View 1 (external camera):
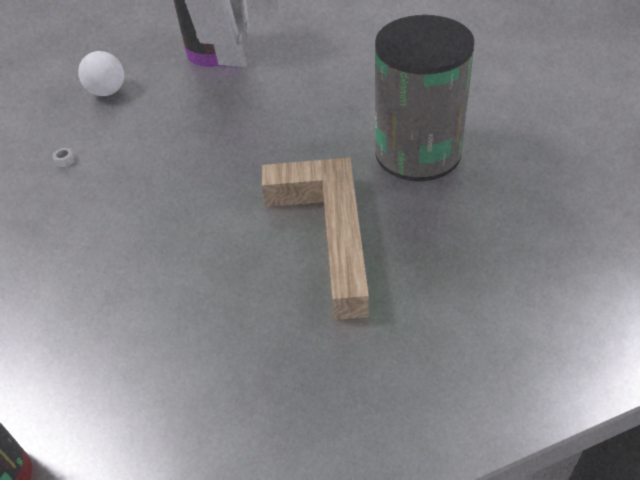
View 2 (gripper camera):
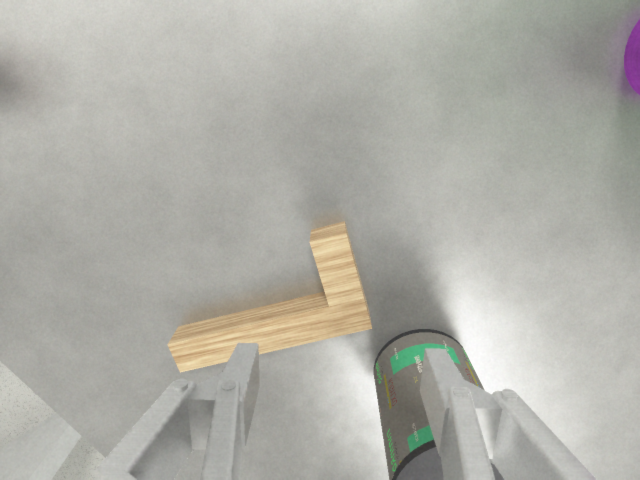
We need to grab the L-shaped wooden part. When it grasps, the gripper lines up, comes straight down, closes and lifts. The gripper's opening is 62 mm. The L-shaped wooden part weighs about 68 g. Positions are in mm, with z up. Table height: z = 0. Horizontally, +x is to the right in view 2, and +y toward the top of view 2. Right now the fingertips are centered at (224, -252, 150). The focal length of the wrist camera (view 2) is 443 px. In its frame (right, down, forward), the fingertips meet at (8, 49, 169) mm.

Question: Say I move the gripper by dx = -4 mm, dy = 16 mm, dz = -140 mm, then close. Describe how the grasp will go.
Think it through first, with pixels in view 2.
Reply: Open fingertips: (283, 217) and (376, 219)
Their height above the table: 9 mm
Way in: clear.
The fingers overlap it by 15 mm from their tips.
They meet a corner or a slope.
That's too steep for friction to hold.
Answer: It slips out as the fingers close.

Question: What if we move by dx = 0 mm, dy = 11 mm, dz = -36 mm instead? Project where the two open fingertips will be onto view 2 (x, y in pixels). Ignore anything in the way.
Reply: (269, 296) and (407, 300)

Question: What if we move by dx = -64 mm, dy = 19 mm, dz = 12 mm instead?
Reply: (65, 337) and (244, 343)
